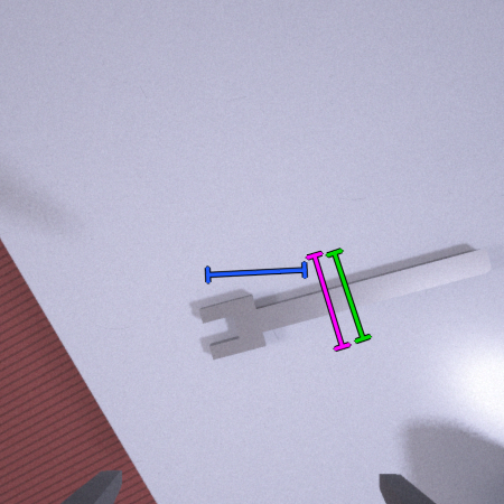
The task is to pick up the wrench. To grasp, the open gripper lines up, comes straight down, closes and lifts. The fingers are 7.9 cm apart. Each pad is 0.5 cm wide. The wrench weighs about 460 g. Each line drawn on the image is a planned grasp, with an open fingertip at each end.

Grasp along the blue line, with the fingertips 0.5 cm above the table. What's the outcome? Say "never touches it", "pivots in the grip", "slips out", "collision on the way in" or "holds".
never touches it
